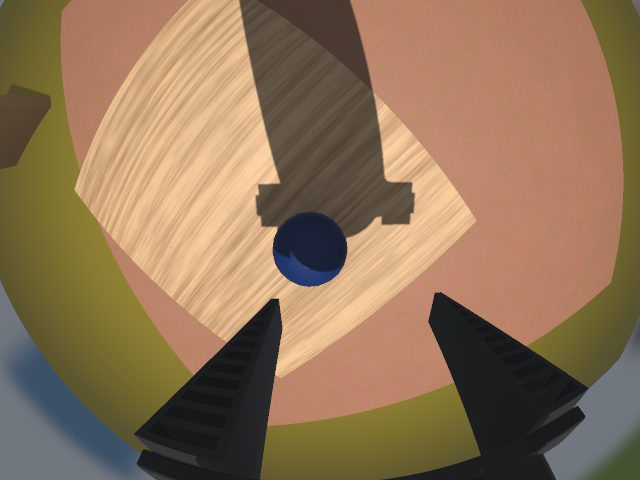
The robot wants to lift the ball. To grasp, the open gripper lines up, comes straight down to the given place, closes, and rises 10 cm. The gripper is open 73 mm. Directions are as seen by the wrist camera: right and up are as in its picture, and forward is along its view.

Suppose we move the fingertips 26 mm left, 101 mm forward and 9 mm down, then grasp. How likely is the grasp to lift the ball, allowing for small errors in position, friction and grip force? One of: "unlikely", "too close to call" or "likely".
unlikely
